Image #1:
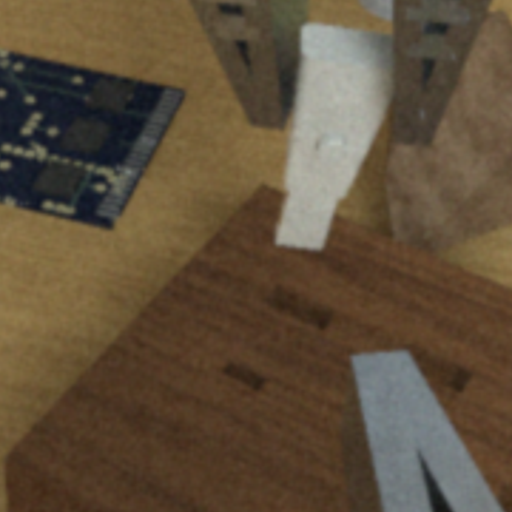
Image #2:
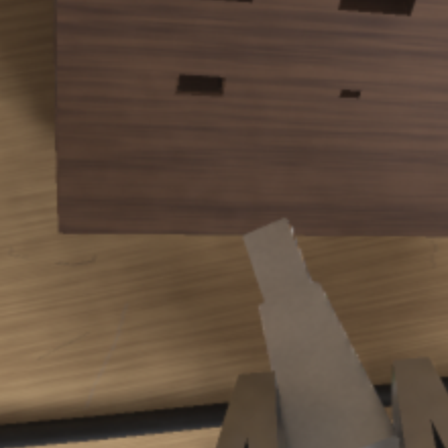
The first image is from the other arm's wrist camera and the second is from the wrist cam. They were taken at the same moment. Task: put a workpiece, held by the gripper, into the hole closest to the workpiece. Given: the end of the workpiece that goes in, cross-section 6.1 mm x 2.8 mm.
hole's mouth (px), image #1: (244, 374)
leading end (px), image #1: (298, 239)
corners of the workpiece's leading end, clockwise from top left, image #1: (275, 228), (321, 234), (321, 250), (275, 244)
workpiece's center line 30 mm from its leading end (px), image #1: (348, 70)
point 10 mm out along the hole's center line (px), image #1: (249, 326)
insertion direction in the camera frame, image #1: [-0.03, 0.71, 0.70]
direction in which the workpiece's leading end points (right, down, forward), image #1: [-0.13, 0.62, 0.78]
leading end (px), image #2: (267, 231)
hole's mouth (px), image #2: (200, 85)
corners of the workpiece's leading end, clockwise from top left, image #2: (242, 235), (285, 216), (292, 227), (249, 246)
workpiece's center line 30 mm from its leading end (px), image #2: (339, 435)
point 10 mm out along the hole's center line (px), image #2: (208, 133)
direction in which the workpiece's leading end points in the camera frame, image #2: [-0.31, -0.82, 0.47]
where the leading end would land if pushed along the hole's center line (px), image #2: (238, 83)
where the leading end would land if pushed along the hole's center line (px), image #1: (279, 386)
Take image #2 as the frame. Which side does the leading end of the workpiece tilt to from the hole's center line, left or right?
left
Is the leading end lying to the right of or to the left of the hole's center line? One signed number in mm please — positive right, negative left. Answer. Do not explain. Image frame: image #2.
5
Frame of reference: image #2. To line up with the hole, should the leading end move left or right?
left
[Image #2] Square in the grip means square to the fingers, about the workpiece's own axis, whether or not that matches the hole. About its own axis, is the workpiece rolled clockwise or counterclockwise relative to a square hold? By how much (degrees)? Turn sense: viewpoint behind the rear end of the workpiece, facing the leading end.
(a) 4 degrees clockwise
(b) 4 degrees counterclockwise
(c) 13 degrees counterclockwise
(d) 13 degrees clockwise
c
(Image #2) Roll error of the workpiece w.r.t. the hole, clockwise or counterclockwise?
counterclockwise
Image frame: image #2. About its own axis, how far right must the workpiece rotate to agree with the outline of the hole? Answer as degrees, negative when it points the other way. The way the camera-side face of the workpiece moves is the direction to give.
29
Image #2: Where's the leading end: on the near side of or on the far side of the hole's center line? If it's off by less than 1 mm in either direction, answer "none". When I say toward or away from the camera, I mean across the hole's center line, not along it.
none
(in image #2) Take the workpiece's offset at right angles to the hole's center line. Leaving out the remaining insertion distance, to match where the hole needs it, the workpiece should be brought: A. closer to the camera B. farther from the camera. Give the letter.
A
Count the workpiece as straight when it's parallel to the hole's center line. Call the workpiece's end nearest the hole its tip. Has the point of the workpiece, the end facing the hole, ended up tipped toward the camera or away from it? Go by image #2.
Toward the camera
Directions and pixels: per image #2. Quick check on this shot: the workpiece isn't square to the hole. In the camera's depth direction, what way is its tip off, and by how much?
Toward the camera, 5°
